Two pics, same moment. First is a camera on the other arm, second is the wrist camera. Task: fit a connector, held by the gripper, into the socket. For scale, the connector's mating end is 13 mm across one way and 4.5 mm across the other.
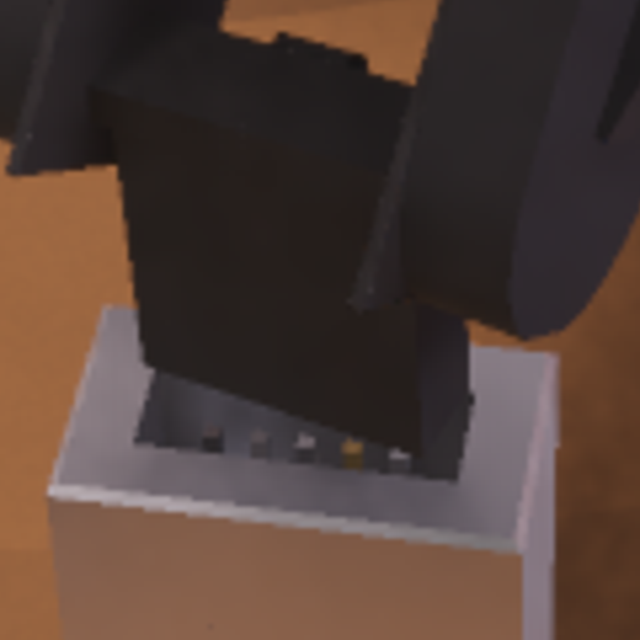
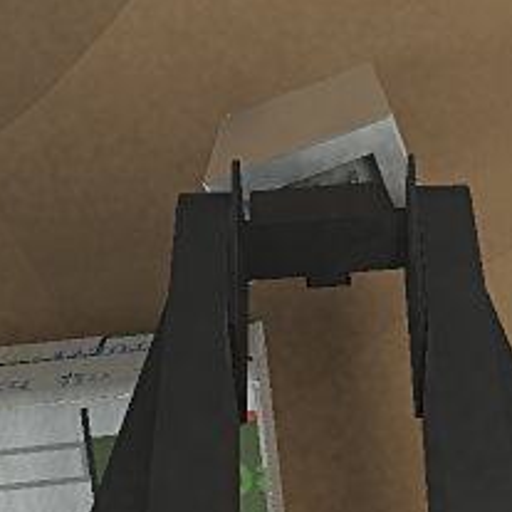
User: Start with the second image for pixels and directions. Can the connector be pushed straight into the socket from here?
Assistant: Not yet. Turn the connector 17° counterclockwise, as seen from its back end. Then guide it straight in.
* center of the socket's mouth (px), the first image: (304, 417)
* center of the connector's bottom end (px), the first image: (305, 380)
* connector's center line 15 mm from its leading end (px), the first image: (281, 114)
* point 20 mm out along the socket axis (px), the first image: (288, 61)
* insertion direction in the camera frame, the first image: [0.09, 0.74, 0.66]
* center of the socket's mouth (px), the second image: (317, 200)
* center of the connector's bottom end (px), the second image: (318, 207)
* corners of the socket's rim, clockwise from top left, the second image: (243, 201), (373, 152), (391, 200), (263, 248)
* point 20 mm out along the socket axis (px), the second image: (321, 253)
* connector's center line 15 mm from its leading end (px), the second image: (325, 244)
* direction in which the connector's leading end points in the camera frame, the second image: [-0.08, -0.21, 0.97]
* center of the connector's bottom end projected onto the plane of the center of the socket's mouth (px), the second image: (317, 203)
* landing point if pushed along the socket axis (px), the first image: (307, 414)
